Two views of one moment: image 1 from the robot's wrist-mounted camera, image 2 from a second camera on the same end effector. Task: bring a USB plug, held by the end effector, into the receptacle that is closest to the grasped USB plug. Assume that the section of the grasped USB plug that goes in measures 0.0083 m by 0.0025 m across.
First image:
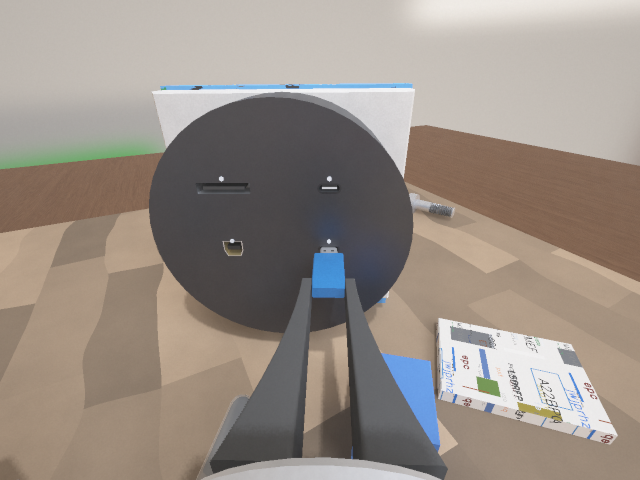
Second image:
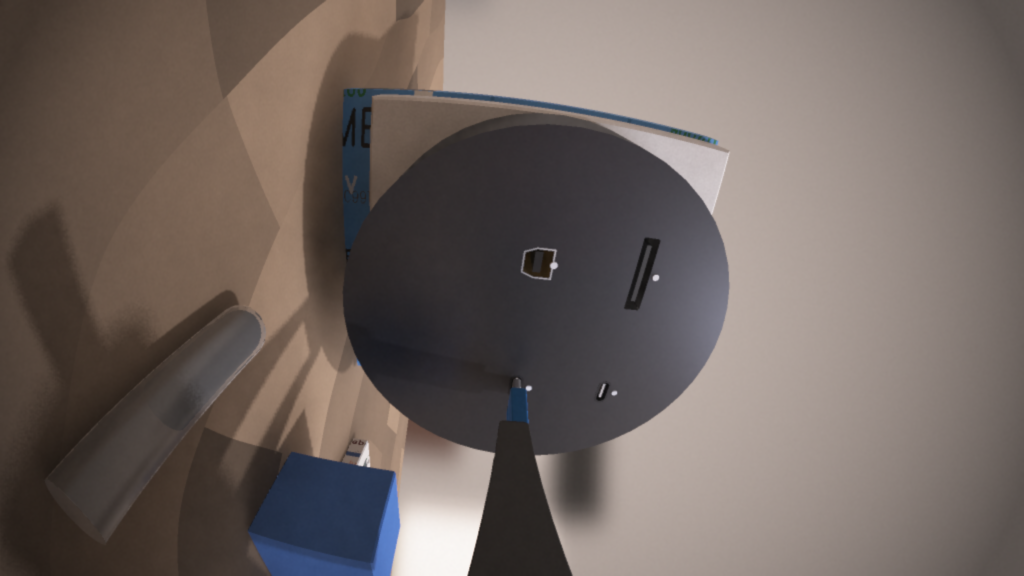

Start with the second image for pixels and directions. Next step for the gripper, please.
It's lined up and straight, so guide it straight in.
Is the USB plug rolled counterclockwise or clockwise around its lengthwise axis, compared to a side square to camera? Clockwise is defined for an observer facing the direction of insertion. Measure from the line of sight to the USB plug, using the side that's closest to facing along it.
Clockwise
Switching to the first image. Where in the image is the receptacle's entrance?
(328, 249)
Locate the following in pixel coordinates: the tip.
(328, 249)
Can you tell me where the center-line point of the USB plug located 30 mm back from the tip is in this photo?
(328, 287)
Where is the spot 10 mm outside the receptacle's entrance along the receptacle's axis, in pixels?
(328, 260)
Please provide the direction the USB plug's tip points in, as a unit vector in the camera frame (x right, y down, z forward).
[0.03, -0.49, 0.87]
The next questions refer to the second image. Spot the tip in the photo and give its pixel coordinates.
(515, 386)
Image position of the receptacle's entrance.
(515, 386)
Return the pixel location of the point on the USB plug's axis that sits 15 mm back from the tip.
(516, 419)
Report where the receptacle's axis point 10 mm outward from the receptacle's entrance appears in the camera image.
(516, 407)
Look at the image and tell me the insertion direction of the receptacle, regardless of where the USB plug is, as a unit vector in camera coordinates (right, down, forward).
[-0.01, -0.50, 0.87]
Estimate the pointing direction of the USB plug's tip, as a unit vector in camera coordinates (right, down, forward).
[-0.01, -0.50, 0.87]
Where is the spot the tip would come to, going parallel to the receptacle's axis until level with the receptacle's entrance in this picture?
(515, 386)
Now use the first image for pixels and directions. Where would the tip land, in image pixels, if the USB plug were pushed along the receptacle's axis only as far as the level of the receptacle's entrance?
(328, 249)
